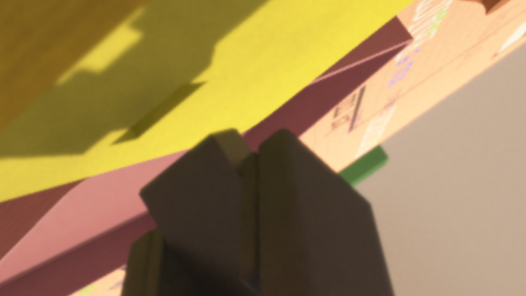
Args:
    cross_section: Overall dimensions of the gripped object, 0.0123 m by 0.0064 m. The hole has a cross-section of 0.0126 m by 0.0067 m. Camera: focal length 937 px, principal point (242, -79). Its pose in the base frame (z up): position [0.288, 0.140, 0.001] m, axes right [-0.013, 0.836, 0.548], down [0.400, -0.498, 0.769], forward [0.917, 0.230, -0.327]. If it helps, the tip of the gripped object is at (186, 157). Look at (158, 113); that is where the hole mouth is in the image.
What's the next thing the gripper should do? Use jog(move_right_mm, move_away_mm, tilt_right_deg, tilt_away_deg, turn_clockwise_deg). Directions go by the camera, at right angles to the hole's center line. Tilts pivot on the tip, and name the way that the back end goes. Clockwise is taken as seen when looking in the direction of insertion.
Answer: jog(0.0, -0.1, 0, 0, 0)
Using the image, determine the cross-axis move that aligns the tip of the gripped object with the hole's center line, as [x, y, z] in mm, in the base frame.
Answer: [-0.1, 0.0, 0.0]
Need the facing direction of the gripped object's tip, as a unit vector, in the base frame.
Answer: [0.00, 0.00, -1.00]
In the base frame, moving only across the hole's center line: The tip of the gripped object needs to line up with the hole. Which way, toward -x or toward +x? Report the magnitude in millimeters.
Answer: 0 mm
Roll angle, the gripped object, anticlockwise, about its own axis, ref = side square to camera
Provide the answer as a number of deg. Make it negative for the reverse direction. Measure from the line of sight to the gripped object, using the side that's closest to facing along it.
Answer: 28.0
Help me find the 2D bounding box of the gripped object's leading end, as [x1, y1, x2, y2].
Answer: [140, 127, 230, 188]
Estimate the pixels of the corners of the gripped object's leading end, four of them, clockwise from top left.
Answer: (140, 188), (209, 133), (230, 127), (164, 180)
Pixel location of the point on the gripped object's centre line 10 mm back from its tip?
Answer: (232, 231)
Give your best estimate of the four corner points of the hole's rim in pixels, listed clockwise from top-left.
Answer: (107, 146), (182, 84), (208, 80), (137, 139)
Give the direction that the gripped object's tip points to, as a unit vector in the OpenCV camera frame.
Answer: [-0.55, -0.77, 0.33]
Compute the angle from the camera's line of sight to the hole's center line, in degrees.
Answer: 77.7
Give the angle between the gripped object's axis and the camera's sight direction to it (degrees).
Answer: 80.7
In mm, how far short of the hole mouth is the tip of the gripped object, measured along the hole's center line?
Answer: 6 mm
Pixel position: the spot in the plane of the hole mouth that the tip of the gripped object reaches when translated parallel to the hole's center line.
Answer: (158, 113)
